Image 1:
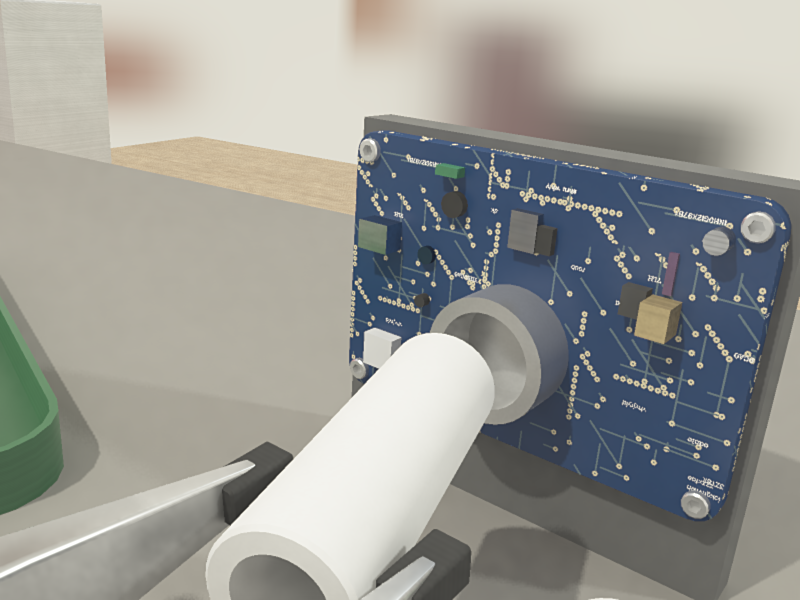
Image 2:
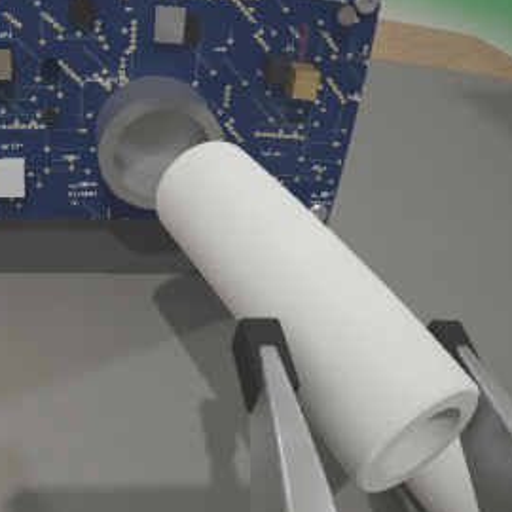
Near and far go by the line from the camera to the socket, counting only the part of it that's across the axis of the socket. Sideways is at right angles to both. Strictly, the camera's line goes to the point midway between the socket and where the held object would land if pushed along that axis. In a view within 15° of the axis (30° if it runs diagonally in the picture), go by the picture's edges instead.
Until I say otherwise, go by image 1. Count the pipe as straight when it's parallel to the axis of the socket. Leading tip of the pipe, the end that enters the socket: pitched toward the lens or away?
Away

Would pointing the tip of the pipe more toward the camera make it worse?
No

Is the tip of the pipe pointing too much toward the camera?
No

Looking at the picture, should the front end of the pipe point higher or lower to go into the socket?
lower

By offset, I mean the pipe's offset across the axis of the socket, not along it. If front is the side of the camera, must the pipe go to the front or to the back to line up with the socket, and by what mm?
To the back, 7.3 mm.

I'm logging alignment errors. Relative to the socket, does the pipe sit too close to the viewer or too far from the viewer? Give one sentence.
It sits too close to the viewer.

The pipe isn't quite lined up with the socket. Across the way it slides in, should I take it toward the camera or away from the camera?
away
